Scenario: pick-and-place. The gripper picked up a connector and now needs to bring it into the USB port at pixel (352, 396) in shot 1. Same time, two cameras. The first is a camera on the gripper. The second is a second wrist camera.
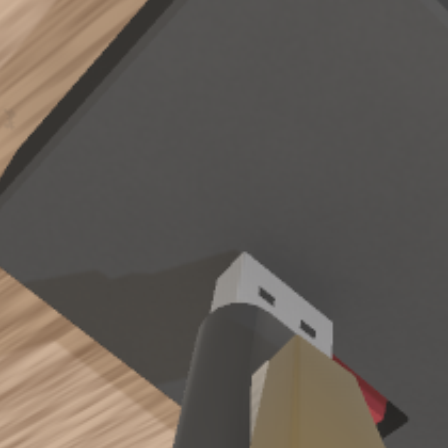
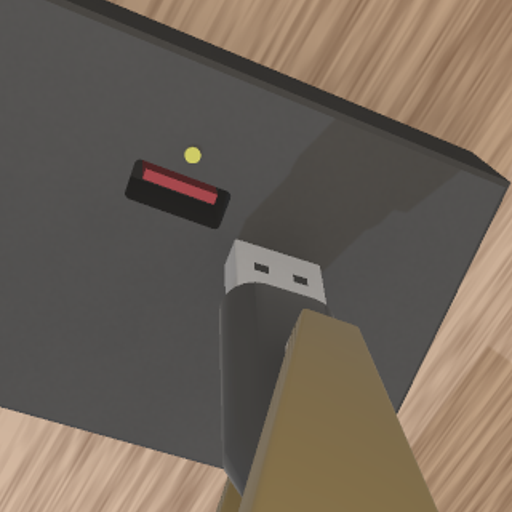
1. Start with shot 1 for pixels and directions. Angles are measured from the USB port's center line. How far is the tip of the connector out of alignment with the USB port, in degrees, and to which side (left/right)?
5 degrees, left

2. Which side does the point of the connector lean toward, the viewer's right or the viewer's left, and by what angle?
The viewer's left, 5°

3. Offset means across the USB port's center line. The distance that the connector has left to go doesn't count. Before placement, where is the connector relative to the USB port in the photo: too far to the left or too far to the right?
It's too far to the left.

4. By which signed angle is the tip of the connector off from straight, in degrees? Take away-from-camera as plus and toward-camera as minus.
+11°

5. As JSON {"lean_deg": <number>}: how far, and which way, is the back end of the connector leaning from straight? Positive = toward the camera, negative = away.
{"lean_deg": 11}

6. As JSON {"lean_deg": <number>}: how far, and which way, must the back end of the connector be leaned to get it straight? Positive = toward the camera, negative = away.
{"lean_deg": -11}

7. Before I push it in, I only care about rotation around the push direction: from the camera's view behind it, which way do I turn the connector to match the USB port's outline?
Clockwise

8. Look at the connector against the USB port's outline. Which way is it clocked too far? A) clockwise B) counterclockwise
B

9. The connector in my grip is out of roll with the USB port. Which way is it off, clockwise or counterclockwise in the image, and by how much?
Counterclockwise, by 2°.

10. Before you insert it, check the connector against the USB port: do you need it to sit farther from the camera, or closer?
Farther

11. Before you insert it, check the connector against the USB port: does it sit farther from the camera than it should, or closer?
Closer
